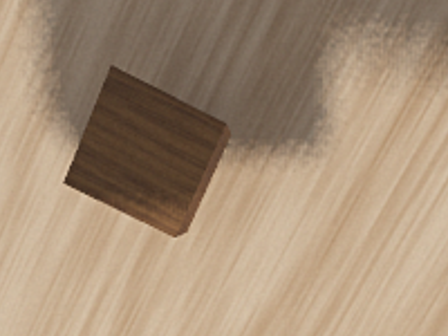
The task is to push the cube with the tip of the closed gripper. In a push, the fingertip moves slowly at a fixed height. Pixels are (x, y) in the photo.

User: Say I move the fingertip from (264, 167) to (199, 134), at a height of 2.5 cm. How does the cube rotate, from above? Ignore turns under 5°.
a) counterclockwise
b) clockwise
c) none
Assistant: a
